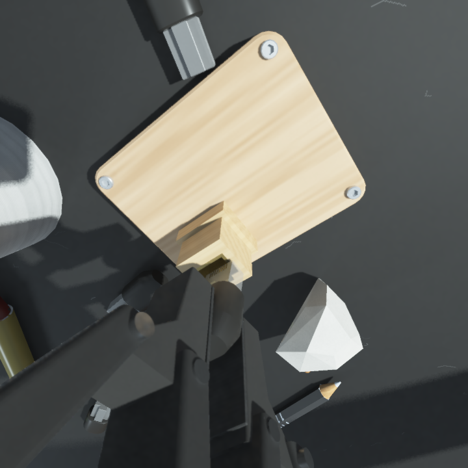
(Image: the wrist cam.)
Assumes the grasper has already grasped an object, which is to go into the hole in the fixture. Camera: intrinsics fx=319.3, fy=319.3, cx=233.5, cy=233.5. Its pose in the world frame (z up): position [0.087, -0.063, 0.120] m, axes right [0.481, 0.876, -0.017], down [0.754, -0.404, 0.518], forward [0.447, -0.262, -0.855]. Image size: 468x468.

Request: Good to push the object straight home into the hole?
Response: No. Tilt the object's tail end 5.4° right and 5.8° away from the camera, pivoting on its tip. Move the object 3.9 mm left. Then guide it straight in.
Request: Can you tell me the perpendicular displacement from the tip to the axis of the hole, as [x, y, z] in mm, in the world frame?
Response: [-1.9, -3.5, 0.0]
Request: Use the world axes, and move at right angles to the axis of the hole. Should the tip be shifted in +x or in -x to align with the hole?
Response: -x
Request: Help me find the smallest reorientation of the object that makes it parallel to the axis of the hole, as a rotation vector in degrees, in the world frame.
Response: [-1, 8, 0]
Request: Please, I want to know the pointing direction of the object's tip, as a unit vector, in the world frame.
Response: [0.14, 0.02, -0.99]
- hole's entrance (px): (214, 271)
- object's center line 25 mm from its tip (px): (213, 321)
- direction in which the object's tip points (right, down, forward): [0.10, -0.42, 0.90]
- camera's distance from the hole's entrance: 11.6 cm
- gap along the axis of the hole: 1.7 mm
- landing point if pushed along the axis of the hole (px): (225, 271)
